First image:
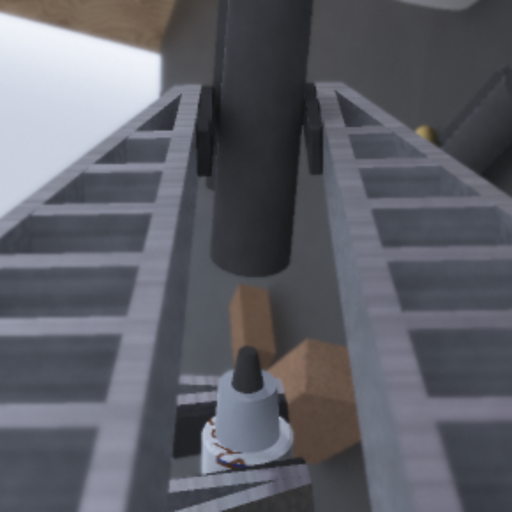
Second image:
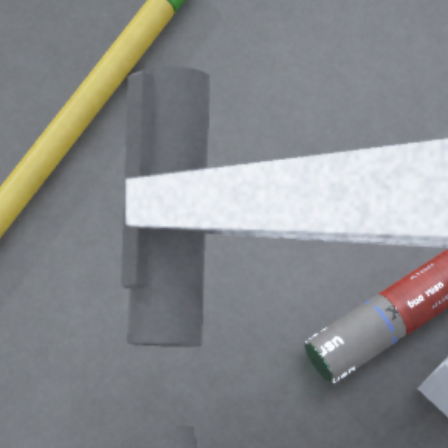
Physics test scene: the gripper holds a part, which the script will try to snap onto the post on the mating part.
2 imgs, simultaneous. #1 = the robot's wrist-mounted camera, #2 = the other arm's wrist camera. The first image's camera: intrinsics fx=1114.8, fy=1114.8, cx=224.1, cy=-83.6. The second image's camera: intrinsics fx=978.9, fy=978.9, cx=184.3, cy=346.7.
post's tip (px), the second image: [184, 427]
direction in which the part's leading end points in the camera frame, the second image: [-0.03, 1.00, -0.02]
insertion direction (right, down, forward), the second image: [0.00, 1.00, 0.05]
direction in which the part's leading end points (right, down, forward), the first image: [-0.07, 0.98, 0.19]
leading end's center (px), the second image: [164, 345]
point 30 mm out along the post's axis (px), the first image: [248, 183]
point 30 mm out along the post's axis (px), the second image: [184, 264]
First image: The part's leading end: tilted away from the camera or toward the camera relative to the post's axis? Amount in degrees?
away, 1.3°
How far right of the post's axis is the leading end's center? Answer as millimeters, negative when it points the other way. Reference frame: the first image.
0.3
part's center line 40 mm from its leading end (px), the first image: [268, 32]
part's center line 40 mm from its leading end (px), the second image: [171, 130]
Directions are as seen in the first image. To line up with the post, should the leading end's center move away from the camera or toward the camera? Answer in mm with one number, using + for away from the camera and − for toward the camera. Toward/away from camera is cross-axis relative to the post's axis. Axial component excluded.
-3.8
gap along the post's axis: 15.0 mm
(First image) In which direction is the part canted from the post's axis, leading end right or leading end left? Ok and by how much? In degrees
left, 4.2°
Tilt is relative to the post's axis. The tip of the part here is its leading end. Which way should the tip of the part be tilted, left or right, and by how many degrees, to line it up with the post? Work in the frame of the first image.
Right, 4.2 degrees
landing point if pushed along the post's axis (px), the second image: [164, 426]
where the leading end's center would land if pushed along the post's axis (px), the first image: [249, 339]
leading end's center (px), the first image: [249, 257]
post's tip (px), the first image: [247, 351]
